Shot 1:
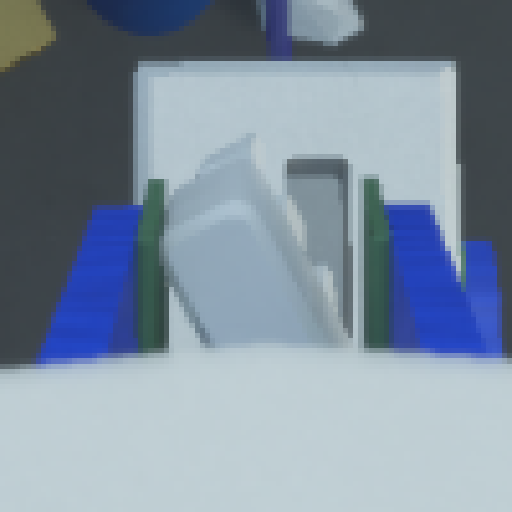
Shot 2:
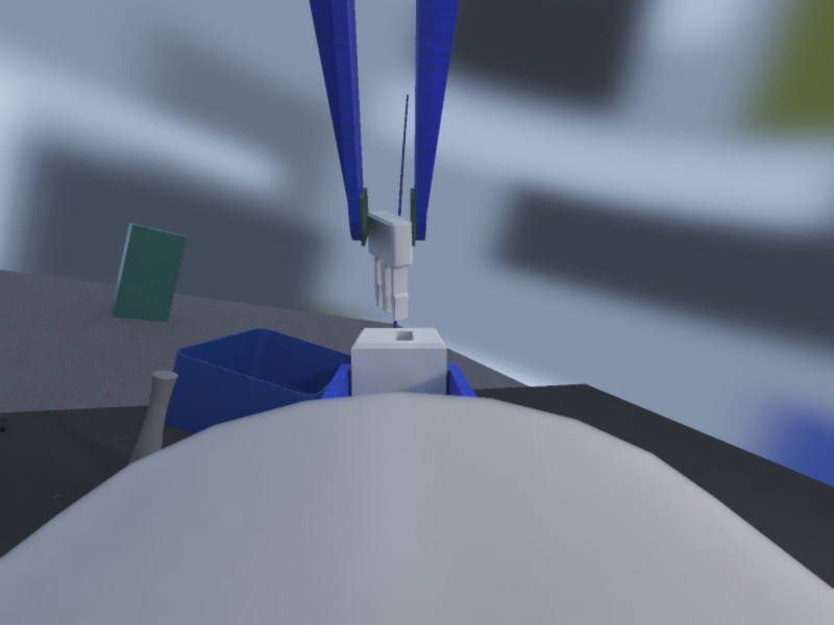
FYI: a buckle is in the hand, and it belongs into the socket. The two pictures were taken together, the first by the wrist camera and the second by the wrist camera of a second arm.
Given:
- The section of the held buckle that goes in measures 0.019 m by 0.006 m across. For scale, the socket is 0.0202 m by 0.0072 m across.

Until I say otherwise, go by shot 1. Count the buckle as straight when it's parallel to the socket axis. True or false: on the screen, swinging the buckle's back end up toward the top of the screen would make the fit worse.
False
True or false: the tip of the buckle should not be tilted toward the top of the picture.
True
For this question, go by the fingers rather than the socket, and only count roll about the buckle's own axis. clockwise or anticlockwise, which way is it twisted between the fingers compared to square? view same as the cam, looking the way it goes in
anticlockwise
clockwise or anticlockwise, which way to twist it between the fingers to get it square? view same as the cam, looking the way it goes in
clockwise
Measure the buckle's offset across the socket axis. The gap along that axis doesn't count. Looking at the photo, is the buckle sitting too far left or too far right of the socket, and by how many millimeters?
Too far left, 5 mm
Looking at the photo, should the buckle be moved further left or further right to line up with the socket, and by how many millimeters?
Further right, 5 mm
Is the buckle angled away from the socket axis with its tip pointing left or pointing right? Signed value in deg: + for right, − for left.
1
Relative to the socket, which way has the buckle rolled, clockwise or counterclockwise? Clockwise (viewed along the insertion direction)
counterclockwise
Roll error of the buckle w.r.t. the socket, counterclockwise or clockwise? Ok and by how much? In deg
27° counterclockwise
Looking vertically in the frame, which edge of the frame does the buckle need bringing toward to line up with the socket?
The bottom edge
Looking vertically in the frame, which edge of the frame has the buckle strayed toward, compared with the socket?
The top edge
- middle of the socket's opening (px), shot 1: x=317, y=251
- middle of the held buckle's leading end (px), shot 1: x=268, y=219
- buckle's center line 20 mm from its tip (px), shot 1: x=265, y=277
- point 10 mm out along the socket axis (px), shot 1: x=321, y=246
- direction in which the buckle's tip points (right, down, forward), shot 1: [-0.04, -0.12, 0.99]
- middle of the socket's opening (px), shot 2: x=404, y=335
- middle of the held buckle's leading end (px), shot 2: x=391, y=311
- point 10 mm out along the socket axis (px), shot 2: x=404, y=310
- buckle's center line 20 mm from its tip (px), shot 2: x=389, y=264
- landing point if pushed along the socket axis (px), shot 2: x=391, y=334
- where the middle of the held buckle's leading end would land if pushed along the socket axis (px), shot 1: x=267, y=225
